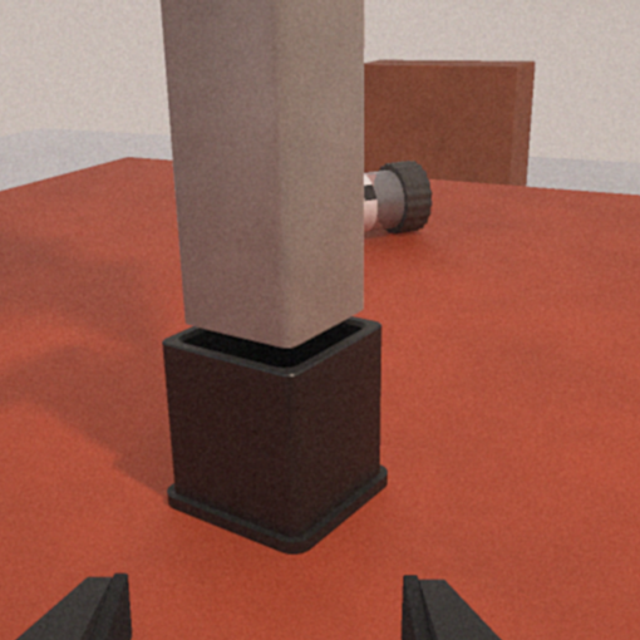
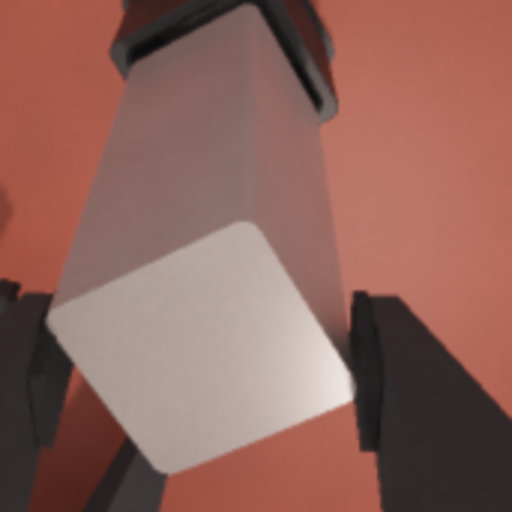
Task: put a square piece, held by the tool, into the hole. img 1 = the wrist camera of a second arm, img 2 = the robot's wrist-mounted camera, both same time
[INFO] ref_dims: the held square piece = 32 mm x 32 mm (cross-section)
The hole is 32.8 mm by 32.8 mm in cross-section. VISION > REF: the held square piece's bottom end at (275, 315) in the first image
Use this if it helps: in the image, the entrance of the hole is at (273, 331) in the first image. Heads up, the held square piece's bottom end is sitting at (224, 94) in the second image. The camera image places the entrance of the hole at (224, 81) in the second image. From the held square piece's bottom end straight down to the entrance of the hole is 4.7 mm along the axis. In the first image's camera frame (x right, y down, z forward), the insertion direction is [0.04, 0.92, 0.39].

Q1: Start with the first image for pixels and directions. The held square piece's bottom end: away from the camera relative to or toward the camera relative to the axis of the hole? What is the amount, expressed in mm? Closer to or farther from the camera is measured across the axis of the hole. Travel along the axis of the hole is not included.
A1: Toward, 1.2 mm
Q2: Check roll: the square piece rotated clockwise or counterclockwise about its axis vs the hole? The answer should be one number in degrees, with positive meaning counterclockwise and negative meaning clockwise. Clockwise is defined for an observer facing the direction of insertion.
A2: 0
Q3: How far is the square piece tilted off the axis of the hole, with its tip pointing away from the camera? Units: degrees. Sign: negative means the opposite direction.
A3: 0
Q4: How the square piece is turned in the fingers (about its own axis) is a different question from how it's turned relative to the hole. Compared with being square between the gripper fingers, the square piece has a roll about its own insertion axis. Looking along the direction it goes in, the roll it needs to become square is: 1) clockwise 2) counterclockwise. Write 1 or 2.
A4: 1
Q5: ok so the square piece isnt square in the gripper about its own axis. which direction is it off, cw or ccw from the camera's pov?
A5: ccw
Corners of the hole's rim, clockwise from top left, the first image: (177, 339), (261, 301), (366, 324), (288, 368)
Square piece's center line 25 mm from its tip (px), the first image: (271, 212)
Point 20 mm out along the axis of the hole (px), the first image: (270, 251)
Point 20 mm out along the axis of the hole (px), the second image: (222, 114)
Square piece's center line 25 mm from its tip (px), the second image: (221, 138)
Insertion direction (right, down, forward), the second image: [0.03, -0.31, 0.95]
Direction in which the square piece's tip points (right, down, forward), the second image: [0.04, -0.31, 0.95]
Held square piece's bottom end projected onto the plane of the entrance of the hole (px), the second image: (225, 87)
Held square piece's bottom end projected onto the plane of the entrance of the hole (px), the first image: (275, 333)
